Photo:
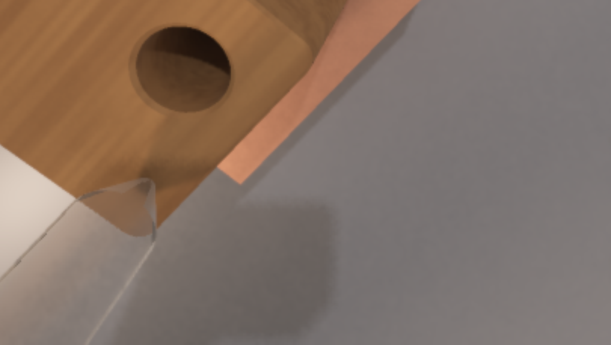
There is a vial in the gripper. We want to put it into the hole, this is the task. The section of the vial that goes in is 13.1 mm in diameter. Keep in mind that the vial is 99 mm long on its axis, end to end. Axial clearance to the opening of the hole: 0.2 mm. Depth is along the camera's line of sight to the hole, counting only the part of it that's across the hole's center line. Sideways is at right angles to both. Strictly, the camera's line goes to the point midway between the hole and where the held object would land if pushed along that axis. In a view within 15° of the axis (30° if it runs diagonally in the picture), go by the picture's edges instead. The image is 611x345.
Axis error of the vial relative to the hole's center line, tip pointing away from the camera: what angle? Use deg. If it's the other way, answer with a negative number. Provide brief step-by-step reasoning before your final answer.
If it were straight, the vial would be seen about 37° from end-on
It's seen about 38° from end-on
Its back end leans 38 - 37 = 1° away from the camera, so its tip points towards the camera
So: -1

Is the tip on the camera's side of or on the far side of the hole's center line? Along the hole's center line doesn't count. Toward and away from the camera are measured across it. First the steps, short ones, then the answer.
Tip at (145, 186), hole at (181, 71)
Gap along the axis ≈ 0.2 mm
Pushed straight in, it lands at (145, 186)
Its miss has a component of 114.3 px away from the camera
Scale that way ≈ 5.82 px/mm
Offset = 114.3 / 5.82 = 19.6 mm
So: Far side
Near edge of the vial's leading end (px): (151, 179)
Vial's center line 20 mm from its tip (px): (79, 267)
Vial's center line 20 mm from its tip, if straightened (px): (81, 266)
